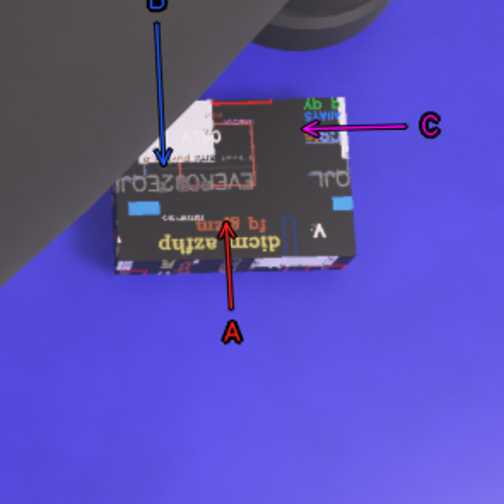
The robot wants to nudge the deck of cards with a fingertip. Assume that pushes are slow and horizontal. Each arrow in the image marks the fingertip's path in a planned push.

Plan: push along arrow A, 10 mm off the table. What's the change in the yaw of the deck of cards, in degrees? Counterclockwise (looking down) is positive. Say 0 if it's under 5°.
0
